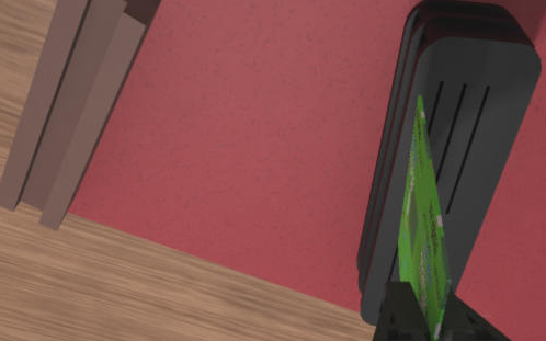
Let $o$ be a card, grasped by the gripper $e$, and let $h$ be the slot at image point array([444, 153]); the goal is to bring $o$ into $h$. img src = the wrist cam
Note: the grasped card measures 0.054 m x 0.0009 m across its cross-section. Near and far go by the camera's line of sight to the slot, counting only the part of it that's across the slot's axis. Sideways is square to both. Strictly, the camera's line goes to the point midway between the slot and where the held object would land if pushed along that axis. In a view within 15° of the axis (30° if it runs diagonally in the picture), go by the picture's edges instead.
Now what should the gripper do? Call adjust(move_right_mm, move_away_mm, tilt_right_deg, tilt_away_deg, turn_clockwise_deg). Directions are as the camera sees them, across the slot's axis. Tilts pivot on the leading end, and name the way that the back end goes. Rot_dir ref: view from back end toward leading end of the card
adjust(13.8, 14.9, 3, 4, 5)
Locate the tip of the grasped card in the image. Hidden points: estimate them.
(408, 175)
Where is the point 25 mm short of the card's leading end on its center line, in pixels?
(412, 218)
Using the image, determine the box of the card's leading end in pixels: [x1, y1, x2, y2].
[398, 99, 420, 239]
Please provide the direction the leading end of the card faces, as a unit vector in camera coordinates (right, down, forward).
[0.09, -0.66, 0.74]
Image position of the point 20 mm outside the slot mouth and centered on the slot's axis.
(453, 183)
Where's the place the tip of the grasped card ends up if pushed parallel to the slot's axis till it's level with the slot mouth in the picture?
(399, 131)
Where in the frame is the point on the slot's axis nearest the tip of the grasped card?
(458, 199)
